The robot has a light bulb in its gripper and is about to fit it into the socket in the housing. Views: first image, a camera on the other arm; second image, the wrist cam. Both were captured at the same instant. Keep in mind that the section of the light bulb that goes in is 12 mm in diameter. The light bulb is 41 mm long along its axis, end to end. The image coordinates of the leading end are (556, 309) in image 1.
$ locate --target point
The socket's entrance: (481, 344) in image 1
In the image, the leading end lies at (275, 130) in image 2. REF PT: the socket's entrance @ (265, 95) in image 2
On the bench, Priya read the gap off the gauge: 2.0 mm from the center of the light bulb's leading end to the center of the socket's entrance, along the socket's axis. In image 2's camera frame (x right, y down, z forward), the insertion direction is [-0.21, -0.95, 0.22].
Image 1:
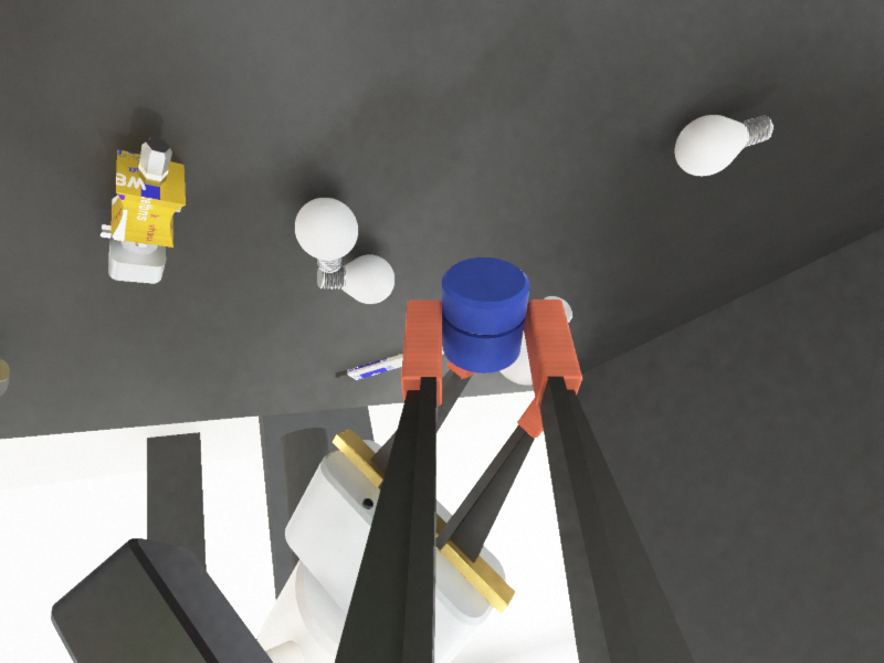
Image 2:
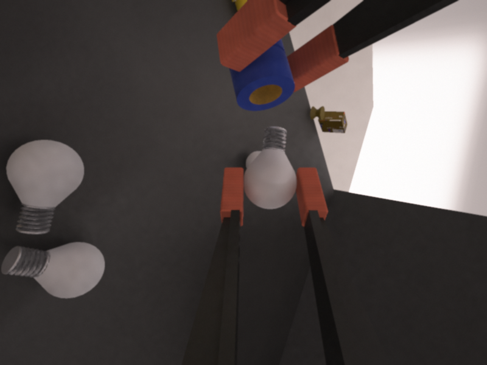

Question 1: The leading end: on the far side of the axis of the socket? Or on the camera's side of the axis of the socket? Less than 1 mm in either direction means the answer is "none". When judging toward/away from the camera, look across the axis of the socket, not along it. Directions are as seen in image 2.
Far side
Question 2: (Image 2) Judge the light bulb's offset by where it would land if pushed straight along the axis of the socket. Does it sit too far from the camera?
Yes.
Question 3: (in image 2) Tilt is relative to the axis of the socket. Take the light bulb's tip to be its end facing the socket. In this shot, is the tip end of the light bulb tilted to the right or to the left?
It's tilted to the right.
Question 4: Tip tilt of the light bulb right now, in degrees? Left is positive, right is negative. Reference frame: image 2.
-20°
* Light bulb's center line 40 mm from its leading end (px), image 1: (516, 365)
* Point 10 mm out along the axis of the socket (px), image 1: (479, 368)
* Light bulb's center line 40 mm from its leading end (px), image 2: (266, 206)
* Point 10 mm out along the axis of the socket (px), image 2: (271, 117)
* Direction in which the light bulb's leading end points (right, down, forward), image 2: [0.13, -0.98, 0.16]
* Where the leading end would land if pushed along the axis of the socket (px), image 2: (274, 127)
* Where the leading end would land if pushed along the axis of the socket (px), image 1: (557, 304)
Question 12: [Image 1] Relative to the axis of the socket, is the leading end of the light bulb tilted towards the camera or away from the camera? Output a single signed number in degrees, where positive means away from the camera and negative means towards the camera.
-13
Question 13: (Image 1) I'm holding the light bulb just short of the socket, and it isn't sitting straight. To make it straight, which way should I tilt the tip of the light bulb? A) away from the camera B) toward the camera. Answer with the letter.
A
